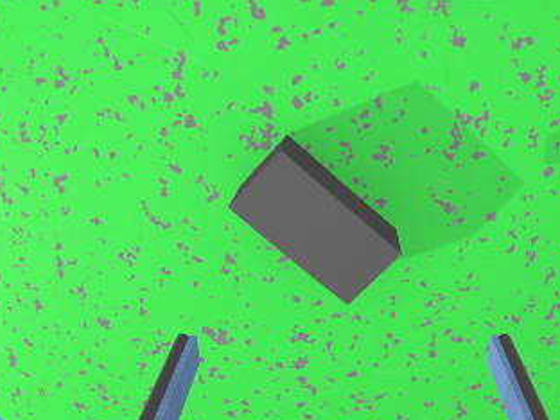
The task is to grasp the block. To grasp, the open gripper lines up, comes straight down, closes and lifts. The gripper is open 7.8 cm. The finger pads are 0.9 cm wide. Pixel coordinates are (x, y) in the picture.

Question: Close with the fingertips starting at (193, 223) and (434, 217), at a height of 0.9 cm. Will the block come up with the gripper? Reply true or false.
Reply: true
